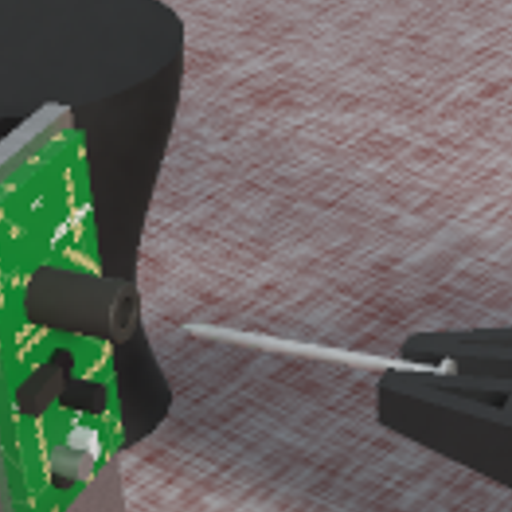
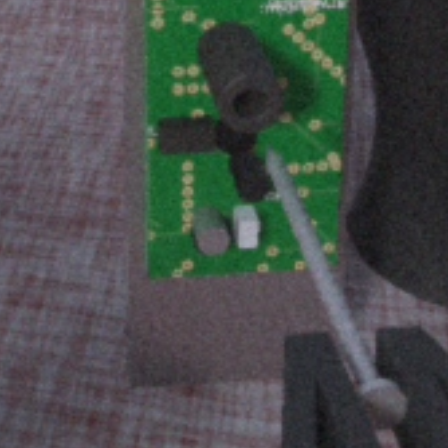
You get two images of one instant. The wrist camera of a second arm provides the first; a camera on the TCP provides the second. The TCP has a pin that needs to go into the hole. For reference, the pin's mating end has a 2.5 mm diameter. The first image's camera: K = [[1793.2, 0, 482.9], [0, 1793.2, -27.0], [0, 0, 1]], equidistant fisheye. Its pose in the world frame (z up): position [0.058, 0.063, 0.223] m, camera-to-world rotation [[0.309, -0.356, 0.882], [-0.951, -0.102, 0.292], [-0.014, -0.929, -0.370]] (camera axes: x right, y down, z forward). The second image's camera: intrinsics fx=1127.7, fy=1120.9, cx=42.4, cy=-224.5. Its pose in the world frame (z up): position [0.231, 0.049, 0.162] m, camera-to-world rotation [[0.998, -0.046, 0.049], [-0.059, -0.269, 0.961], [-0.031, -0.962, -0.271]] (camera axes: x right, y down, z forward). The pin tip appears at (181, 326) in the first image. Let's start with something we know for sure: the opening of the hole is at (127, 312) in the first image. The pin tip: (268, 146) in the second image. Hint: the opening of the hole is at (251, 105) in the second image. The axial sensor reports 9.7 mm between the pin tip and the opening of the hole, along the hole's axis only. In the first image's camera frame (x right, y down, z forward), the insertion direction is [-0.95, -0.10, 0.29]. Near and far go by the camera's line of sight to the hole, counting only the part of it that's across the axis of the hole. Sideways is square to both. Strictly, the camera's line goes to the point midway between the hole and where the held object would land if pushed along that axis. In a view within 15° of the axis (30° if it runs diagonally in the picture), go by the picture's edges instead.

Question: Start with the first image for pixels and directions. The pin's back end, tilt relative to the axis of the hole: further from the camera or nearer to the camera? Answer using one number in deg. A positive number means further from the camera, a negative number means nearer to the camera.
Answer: 0.0
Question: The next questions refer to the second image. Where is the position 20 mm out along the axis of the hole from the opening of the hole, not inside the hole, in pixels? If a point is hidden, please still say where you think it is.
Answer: (288, 189)
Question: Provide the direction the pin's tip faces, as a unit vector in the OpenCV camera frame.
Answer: [-0.06, -0.27, 0.96]
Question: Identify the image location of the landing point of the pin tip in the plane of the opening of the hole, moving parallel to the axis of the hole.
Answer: (251, 108)
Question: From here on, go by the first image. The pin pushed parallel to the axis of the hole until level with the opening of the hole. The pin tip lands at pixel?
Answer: (127, 315)
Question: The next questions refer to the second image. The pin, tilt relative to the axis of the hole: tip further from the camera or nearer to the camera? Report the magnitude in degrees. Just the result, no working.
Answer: nearer, 0.1°
